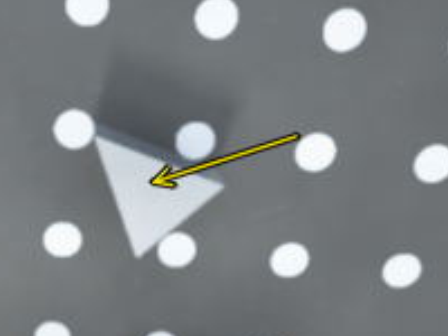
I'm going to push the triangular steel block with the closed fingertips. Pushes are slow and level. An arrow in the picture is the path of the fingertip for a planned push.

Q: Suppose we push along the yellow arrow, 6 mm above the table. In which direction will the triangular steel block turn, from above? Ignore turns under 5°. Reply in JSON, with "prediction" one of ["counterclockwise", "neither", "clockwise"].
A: {"prediction": "clockwise"}
